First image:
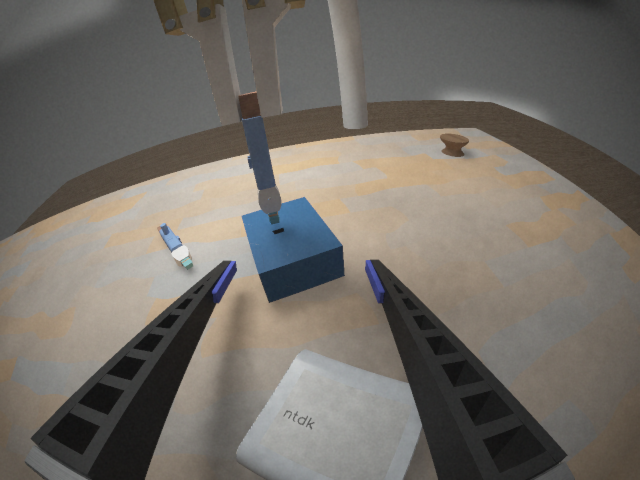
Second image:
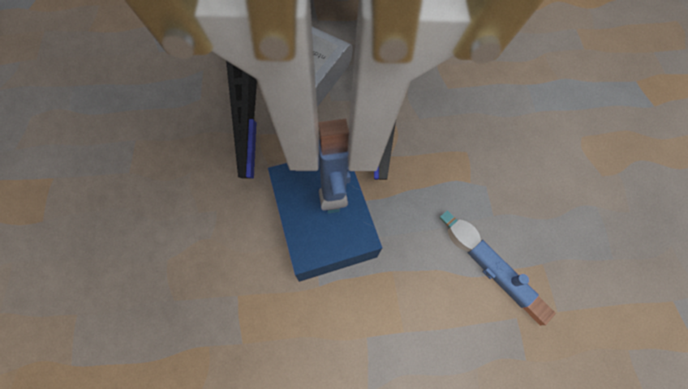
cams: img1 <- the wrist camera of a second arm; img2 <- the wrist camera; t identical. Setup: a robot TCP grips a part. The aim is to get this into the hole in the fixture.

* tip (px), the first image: [275, 222]
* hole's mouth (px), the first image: [278, 231]
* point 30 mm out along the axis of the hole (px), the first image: [266, 178]
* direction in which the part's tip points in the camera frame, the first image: [0.11, 0.79, 0.61]
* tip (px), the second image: [333, 209]
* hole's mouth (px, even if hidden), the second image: [329, 203]
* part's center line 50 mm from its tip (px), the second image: [333, 156]
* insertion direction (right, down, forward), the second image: [-0.03, 0.40, 0.92]
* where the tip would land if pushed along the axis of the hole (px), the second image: [333, 212]
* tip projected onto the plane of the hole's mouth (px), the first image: [276, 226]
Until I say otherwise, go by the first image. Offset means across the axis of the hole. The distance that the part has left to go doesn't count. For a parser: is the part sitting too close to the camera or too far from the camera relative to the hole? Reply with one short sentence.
It is too far from the camera.
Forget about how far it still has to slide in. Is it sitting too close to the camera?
No
